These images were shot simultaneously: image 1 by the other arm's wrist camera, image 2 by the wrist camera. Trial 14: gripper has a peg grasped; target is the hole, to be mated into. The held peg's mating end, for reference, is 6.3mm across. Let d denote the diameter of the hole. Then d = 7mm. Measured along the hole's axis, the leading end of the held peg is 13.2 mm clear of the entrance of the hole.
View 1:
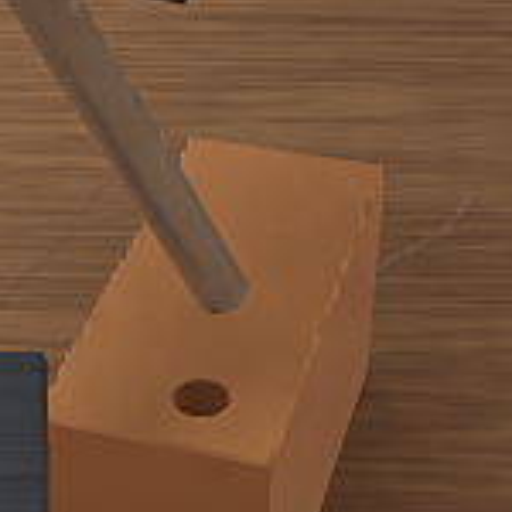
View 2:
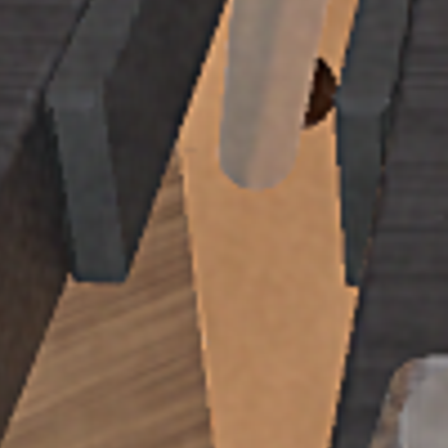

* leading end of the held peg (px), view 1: (223, 292)
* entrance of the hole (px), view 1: (201, 398)
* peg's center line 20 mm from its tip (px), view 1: (159, 189)
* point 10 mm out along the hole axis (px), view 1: (201, 332)
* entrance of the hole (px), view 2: (297, 90)
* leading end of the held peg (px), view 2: (257, 153)
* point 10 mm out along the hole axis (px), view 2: (276, 97)
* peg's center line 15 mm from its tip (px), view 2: (266, 88)
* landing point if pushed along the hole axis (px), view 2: (286, 138)
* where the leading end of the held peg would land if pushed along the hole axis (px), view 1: (222, 379)

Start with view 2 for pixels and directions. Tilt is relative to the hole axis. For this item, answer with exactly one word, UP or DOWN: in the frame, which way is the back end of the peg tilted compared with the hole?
UP

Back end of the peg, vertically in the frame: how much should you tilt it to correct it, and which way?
23°, down

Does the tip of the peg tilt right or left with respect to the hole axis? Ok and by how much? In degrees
12° left

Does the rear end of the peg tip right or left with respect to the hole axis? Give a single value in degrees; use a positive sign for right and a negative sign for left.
+12

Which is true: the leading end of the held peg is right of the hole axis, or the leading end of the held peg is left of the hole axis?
left

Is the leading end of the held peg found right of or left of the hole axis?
left

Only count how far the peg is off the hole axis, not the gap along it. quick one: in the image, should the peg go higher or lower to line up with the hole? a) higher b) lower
a

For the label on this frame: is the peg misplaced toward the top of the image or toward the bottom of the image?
Bottom

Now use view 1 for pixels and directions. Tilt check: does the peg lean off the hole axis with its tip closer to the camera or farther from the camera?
farther

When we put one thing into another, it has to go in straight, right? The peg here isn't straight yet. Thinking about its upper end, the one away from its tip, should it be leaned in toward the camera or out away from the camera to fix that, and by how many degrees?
Out away from the camera, 18 degrees.
